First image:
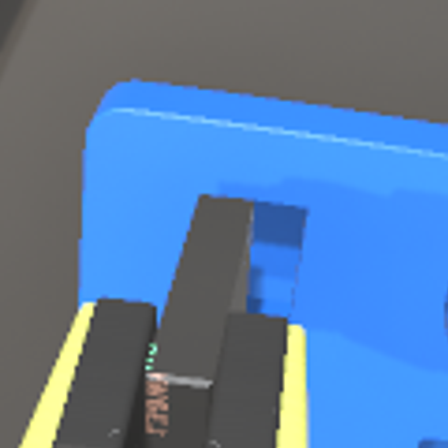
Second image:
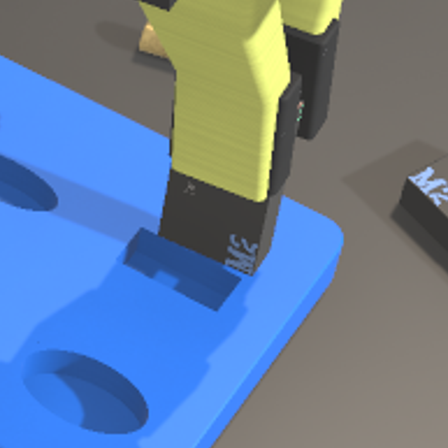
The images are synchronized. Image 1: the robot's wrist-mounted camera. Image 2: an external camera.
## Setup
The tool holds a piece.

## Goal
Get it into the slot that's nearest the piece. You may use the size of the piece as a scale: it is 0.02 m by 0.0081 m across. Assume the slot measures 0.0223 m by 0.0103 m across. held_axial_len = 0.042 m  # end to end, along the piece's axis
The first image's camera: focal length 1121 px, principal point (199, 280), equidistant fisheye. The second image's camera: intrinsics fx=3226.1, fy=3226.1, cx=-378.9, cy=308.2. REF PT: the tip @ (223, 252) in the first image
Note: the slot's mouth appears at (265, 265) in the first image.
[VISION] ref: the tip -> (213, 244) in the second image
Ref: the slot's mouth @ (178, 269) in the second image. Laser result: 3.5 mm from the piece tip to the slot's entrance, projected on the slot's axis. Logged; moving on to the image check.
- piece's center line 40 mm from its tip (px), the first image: (178, 431)
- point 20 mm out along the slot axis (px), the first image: (253, 341)
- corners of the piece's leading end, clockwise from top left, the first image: (203, 195), (251, 201), (243, 305), (198, 300)
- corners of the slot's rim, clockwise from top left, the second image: (141, 226), (242, 278), (216, 312), (115, 259)
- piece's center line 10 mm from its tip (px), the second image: (220, 209)
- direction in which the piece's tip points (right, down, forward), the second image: [0.00, 0.66, 0.76]
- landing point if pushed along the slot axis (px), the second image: (210, 256)
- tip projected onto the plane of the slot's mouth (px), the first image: (226, 240)

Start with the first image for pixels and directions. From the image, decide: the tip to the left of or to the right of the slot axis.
left

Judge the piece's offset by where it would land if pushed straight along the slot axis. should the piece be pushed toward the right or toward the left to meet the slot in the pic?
toward the right

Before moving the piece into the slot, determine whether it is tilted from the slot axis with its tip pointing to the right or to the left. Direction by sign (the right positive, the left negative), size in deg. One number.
1

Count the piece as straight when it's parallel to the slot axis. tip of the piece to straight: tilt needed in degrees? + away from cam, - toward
+2°

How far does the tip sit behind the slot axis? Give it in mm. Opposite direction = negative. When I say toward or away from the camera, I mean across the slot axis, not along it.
-3

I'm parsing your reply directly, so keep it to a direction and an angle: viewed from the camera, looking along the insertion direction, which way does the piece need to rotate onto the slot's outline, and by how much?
clockwise 3°

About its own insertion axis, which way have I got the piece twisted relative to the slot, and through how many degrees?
Counterclockwise, through 3 degrees.

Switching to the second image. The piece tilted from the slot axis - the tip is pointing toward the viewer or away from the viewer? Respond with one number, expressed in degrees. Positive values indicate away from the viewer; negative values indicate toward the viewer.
-2

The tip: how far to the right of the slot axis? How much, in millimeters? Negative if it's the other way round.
5

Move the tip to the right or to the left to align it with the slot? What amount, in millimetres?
left, 5 mm
